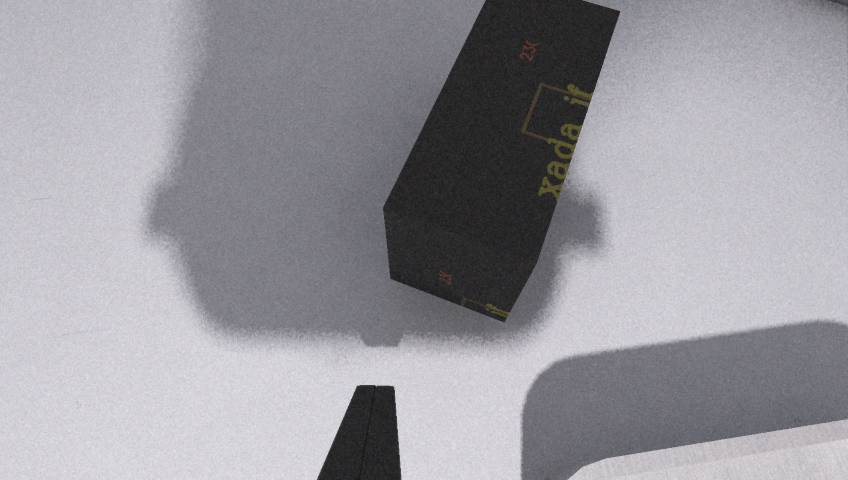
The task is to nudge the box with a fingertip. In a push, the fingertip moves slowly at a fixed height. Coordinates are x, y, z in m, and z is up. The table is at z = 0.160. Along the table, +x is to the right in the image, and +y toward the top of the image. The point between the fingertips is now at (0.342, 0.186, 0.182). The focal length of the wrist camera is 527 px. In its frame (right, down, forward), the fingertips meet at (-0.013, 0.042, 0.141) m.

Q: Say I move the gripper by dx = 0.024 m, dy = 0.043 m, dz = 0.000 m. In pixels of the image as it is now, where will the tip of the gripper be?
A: (460, 250)

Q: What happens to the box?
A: It slides along with almost no turn.
